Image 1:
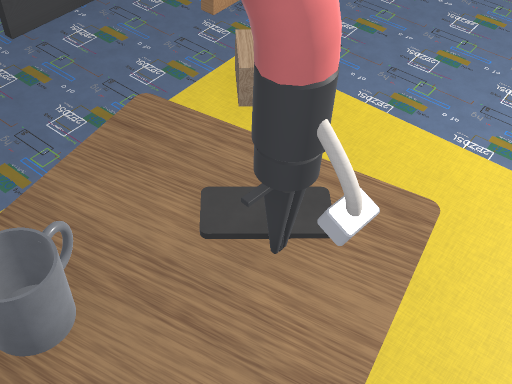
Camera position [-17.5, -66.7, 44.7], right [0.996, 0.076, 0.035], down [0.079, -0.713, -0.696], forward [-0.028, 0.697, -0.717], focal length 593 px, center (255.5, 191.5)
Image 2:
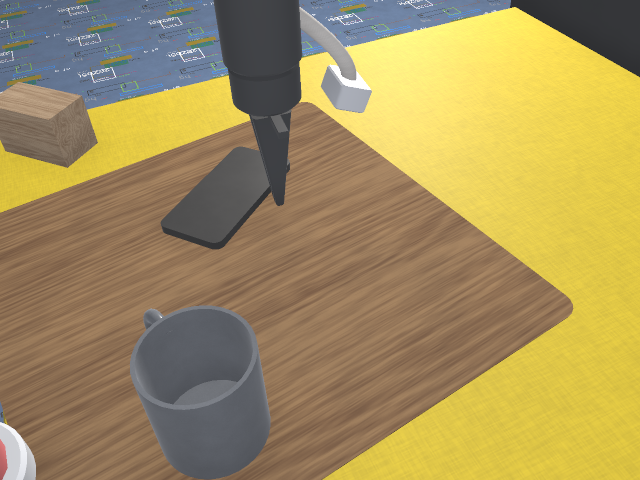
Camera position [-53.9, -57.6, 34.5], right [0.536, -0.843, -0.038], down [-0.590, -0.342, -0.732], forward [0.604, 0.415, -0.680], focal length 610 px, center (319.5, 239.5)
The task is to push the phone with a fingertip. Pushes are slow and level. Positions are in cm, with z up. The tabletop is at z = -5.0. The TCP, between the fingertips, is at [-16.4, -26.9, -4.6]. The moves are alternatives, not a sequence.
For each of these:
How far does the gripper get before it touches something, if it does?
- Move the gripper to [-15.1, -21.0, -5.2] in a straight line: About 0.9 cm
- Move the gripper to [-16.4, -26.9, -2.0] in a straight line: All the way
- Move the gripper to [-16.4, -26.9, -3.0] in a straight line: All the way
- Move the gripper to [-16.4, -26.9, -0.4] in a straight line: All the way
